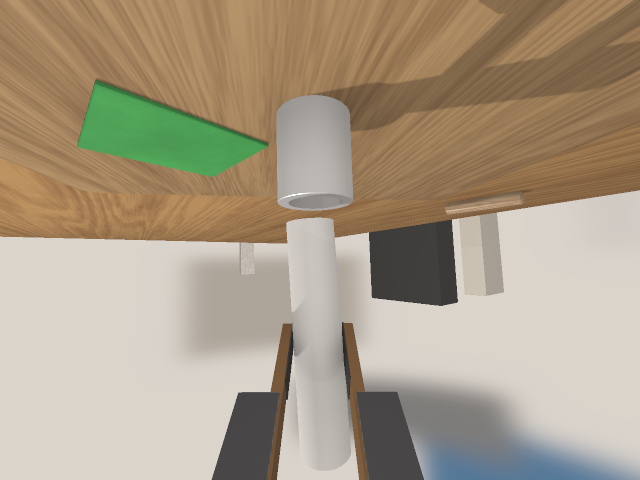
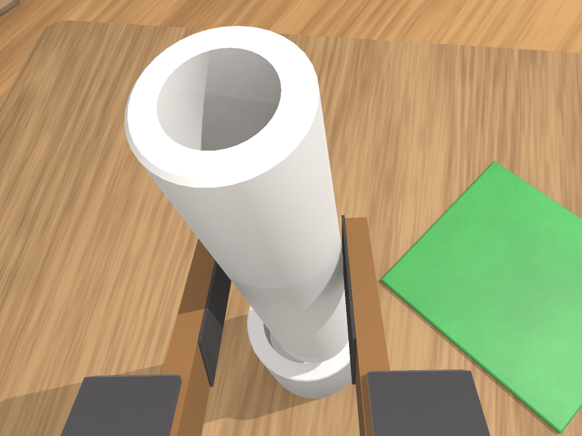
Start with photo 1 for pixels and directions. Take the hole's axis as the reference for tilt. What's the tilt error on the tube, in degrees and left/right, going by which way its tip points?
2° left
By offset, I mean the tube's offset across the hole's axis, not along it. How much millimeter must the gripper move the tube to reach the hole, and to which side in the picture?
3.2 mm to the right
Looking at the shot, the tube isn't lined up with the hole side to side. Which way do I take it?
Right
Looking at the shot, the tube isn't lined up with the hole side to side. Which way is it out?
Left
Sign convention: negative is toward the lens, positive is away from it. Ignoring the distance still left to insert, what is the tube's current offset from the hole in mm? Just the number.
-4.0
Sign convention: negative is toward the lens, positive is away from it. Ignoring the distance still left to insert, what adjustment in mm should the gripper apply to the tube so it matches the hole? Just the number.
4.0
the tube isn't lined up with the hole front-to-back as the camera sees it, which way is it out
forward, toward the camera
